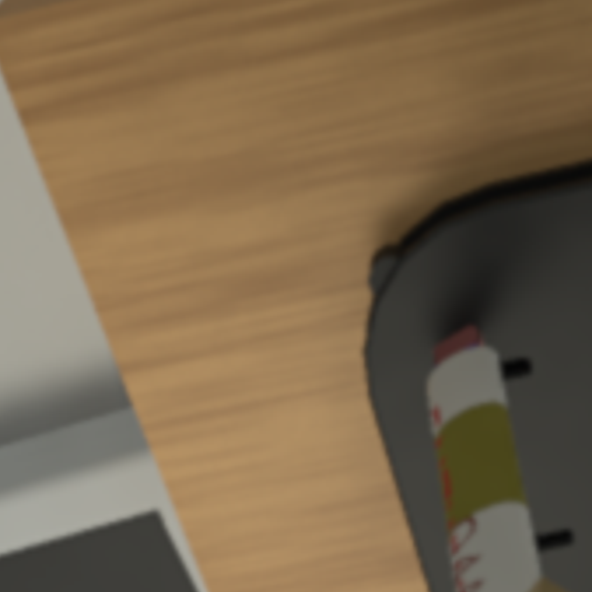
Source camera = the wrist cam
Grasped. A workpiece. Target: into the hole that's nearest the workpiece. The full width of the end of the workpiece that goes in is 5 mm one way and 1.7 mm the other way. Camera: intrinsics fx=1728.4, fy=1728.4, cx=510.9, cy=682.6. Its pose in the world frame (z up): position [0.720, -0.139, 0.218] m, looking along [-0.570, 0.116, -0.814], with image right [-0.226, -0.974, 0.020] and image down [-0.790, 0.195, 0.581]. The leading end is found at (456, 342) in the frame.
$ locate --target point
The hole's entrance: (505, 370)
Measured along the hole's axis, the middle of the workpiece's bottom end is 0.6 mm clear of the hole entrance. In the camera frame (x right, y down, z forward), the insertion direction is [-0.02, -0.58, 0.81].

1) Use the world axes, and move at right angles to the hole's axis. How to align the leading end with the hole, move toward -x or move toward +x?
-x
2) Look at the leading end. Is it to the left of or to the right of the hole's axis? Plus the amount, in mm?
left, 5 mm
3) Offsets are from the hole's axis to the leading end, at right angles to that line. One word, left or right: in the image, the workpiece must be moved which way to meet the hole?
right
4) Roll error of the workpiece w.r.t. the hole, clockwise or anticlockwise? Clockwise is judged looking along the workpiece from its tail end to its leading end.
anticlockwise
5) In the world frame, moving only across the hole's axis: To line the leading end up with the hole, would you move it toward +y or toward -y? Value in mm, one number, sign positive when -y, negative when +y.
4
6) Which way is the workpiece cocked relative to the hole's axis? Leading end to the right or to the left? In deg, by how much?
left, 5.4°
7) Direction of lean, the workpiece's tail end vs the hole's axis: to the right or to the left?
right
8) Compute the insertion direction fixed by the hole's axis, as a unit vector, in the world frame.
[0.00, 0.00, -1.00]
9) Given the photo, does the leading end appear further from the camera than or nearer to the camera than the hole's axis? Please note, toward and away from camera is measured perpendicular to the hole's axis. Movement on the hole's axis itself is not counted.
nearer
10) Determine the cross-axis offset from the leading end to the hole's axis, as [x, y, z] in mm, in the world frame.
[-4.2, -3.8, 0.0]
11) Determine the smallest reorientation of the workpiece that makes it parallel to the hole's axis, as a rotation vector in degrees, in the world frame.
[-4, 8, 0]
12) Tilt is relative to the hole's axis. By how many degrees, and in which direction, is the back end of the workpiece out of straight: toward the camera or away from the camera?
7.4°, away from the camera
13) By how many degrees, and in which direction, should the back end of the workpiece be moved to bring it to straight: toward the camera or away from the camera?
7.4°, toward the camera
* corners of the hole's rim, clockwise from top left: (477, 367), (529, 356), (533, 373), (481, 385)
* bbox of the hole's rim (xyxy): [477, 356, 533, 385]
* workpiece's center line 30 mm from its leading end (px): (489, 534)
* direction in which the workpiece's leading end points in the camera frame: [-0.11, -0.68, 0.73]
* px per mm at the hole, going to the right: 10.3
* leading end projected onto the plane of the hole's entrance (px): (456, 340)
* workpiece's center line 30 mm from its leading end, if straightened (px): (454, 496)
